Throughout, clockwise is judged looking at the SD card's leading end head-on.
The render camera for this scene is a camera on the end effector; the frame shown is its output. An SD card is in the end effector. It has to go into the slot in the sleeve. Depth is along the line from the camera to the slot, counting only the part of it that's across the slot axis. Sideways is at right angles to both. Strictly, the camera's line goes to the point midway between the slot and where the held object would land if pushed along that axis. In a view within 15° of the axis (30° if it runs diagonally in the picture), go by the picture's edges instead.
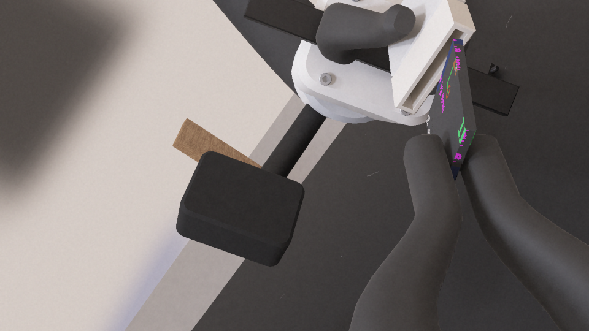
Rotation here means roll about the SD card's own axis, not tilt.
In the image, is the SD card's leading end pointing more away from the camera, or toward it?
Away
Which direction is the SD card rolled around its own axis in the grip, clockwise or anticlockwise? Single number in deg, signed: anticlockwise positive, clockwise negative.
5
